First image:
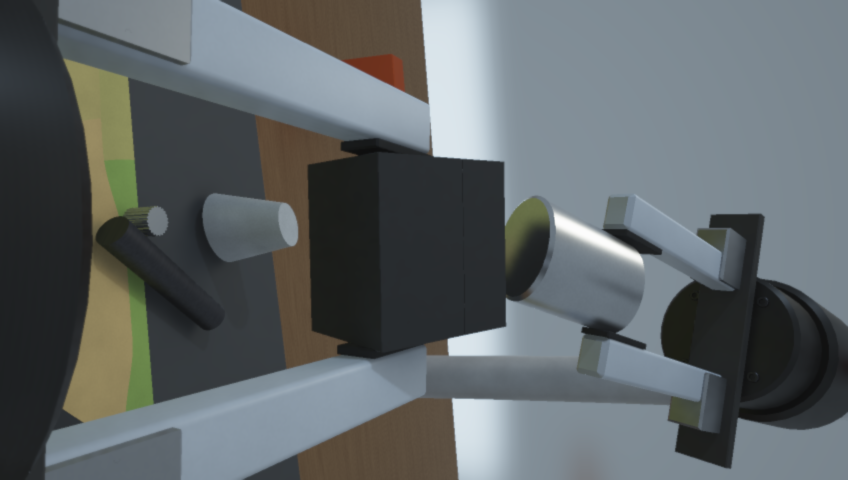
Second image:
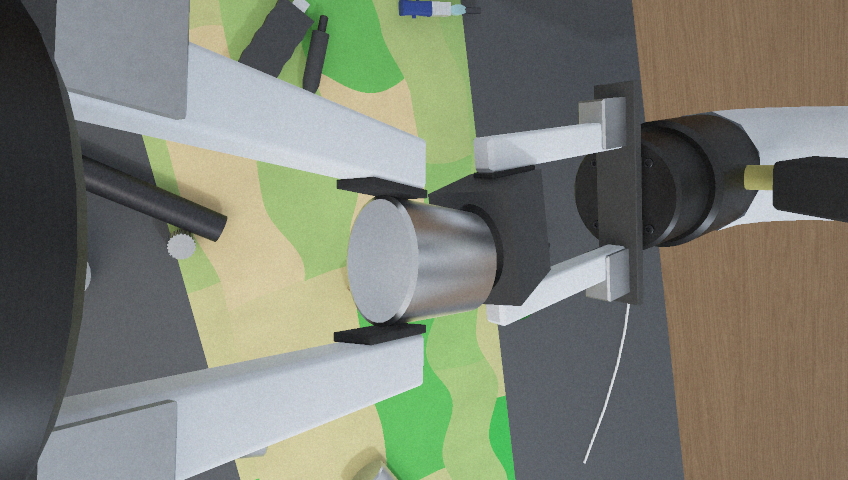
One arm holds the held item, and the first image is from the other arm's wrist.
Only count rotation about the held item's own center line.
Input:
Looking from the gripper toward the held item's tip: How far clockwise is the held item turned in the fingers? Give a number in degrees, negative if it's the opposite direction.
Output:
0
